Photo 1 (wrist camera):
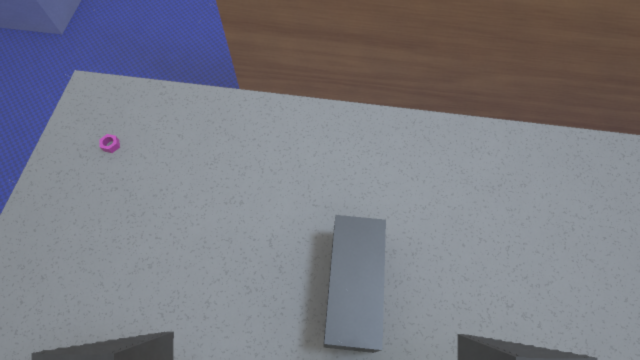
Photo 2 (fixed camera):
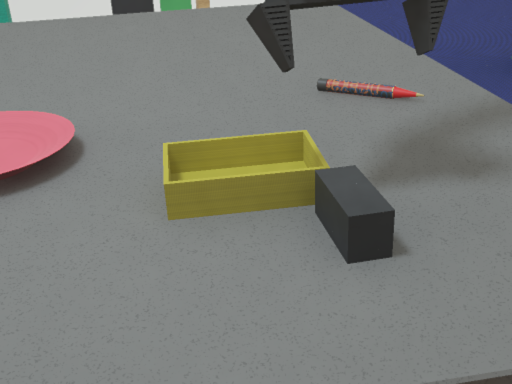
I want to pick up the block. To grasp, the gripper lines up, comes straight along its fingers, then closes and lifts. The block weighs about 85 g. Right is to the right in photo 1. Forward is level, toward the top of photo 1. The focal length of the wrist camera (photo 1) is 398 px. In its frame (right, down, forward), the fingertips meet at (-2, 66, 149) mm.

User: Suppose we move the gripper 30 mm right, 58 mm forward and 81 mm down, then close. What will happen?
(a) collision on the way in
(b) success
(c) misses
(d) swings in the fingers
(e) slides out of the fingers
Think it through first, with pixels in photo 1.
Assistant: Open fingertips: (279, 257) and (450, 259)
Their height above the table: 35 mm
Way in: clear.
The fingers overlap it by 6 mm from their tips.
Width at the pads: 34 mm
Once gripped, the pads press on it about 10° from head-on.
Weight: about 85 g
Center of mass: (354, 283)
The pads can hold that.
Answer: b
